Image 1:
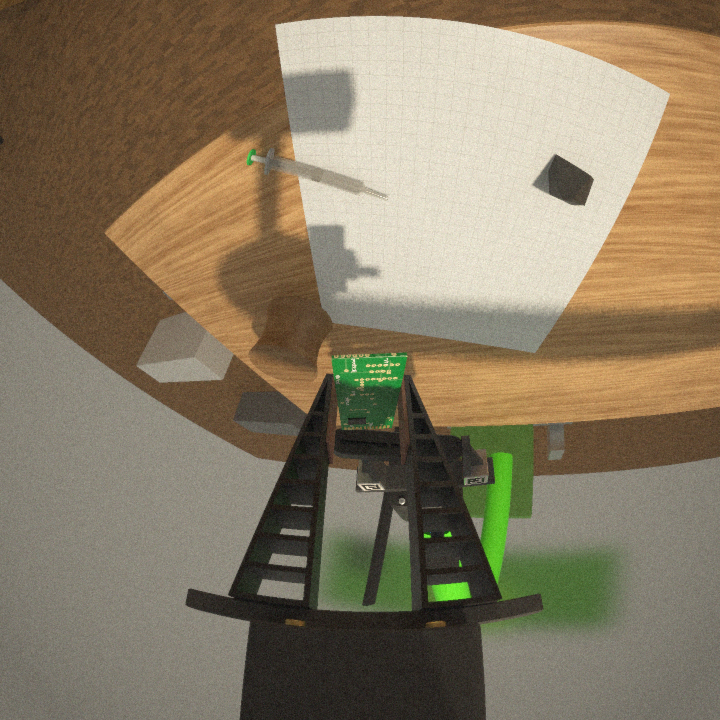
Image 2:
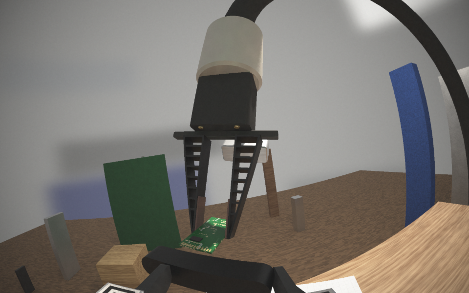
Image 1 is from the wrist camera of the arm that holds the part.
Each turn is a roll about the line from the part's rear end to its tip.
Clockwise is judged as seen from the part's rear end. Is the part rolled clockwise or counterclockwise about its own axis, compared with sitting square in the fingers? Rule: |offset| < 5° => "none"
none
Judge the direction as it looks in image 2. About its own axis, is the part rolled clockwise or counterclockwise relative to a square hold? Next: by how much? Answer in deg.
4° clockwise
